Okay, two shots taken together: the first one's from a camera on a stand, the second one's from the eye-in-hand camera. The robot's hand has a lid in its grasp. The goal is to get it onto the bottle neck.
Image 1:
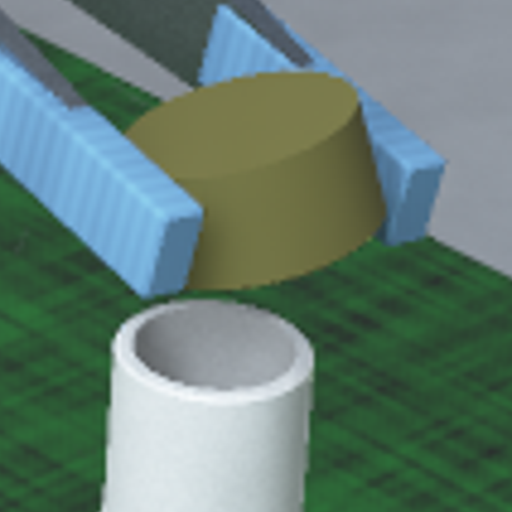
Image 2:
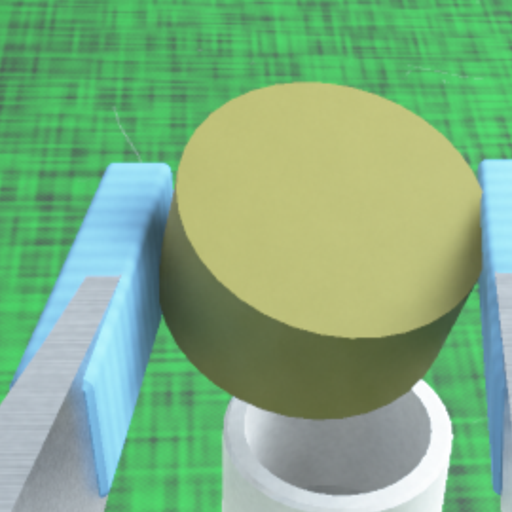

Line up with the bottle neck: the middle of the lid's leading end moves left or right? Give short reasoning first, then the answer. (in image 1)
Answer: Bottom at (266, 235), bottle neck at (214, 348)
Gap along the axis ≈ 14.4 mm
Pushed straight on, it lands at (258, 348)
Its miss has a component of 43.7 px right
Scale that way ≈ 8.93 px/mm
Offset = 43.7 / 8.93 = 4.9 mm
Final answer: left
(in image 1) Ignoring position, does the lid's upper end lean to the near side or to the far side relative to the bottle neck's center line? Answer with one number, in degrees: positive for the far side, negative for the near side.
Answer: 4
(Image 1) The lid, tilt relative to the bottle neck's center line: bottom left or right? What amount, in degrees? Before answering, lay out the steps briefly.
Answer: Bottom at (266, 235)
10 mm back along its center line: (245, 154)
If it were straight, that would be at (272, 156)
The difference has a component of 27.1 px left
At about 9.06 px/mm, that's 27.1 / 9.06 = 3.0 mm
Its upper end leans asin(3.0 / 10) = 17° that way, so its bottom points right
Final answer: 17 deg right
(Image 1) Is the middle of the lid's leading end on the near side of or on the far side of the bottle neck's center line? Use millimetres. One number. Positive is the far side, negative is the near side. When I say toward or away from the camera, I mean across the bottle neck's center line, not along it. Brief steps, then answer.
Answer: Image 1: bottom at (266, 235), bottle neck at (214, 348)
Image 2: bottom at (304, 291), bottle neck at (338, 424)
Let g be the gap along the axis, d the offset away from image 1's camera, and s the offset to the right in image 1
s ≈ 4.9 mm
In image 1 it looks 12.8 mm out along the axis: 0.87 g + 0.5 d = 12.8
In image 2 it looks 12.1 mm out along the axis: 0.71 g - 0.54 d + 0.46 s = 12.1
Solving: g = 14.3 mm, d = 0.6 mm
Final answer: 0.6
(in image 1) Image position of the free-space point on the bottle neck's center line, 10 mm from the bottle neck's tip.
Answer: (219, 269)
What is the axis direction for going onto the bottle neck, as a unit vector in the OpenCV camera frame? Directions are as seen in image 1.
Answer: [-0.04, 0.93, 0.37]
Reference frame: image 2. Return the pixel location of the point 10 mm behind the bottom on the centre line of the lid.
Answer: (328, 228)
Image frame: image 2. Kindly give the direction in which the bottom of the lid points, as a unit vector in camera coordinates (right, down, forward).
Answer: [-0.26, 0.59, 0.76]
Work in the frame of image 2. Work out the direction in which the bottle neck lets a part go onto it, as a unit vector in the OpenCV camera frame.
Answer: [-0.09, 0.80, 0.60]
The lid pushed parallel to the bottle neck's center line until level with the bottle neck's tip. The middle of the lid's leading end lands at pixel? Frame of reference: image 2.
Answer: (298, 402)
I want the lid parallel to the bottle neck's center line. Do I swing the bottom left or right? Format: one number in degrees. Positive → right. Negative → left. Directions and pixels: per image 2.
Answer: 10
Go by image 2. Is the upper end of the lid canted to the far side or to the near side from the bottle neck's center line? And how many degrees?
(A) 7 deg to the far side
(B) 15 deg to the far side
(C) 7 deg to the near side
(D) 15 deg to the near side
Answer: D
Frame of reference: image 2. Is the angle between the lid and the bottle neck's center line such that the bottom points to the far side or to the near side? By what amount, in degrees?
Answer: 15 deg to the far side
